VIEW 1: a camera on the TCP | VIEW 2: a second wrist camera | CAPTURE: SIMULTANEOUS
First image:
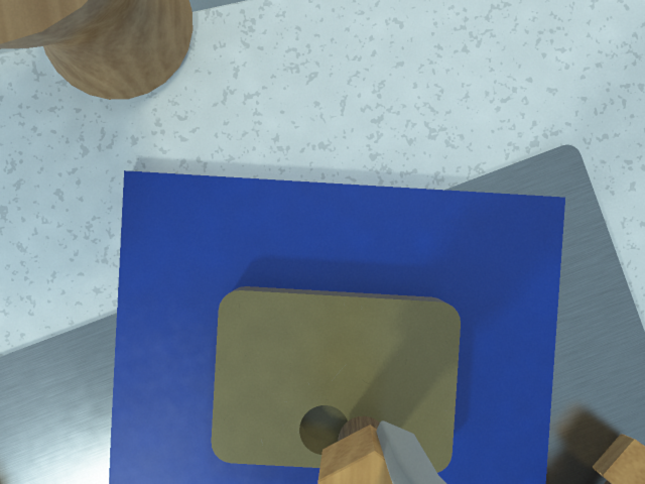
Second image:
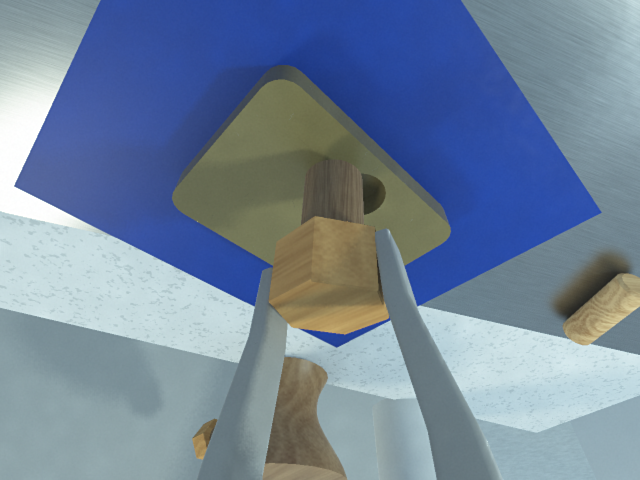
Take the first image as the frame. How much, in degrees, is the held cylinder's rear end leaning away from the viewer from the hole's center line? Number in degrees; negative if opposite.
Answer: -9

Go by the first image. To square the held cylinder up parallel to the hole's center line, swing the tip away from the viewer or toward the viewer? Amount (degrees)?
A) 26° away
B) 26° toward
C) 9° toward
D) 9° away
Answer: C
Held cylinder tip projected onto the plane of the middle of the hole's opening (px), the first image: [362, 435]
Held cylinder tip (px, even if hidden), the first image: [363, 441]

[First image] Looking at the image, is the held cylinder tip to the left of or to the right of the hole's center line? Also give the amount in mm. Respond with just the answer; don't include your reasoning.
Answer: Right, 18.0 mm

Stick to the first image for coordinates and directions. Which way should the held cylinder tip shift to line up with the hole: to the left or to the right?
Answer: Left
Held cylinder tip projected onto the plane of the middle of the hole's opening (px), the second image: [333, 170]
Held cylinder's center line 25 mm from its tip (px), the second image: [332, 223]
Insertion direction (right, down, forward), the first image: [-0.01, -0.02, 1.00]
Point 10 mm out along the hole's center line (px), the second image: [360, 209]

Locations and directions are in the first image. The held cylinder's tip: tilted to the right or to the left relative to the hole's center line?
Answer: Right

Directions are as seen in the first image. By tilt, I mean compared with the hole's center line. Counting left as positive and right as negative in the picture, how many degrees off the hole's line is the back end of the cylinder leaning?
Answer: 3°

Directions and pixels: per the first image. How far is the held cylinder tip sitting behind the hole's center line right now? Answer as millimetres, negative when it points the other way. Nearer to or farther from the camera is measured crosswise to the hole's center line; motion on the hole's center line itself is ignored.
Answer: 4.8

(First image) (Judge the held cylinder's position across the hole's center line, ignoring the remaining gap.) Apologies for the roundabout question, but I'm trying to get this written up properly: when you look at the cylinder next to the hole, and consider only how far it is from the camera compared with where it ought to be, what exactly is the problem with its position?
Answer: It's too far from the camera
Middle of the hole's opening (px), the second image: [359, 195]
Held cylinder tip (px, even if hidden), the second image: [333, 177]
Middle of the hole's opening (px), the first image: [324, 430]
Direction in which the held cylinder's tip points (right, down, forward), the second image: [0.04, -0.81, 0.59]
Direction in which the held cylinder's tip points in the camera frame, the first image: [0.06, 0.13, 0.99]
